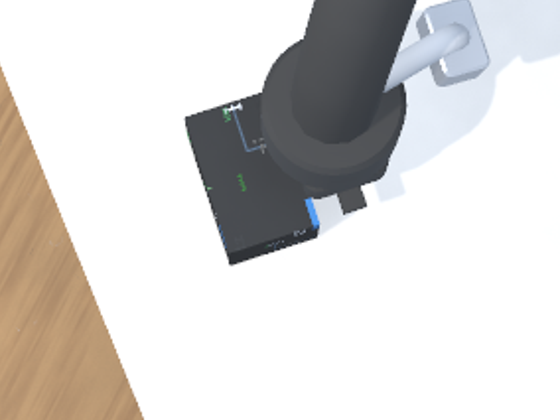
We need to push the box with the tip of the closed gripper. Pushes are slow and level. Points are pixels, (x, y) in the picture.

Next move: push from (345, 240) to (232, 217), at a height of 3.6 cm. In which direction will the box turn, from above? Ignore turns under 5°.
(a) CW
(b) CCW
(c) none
a
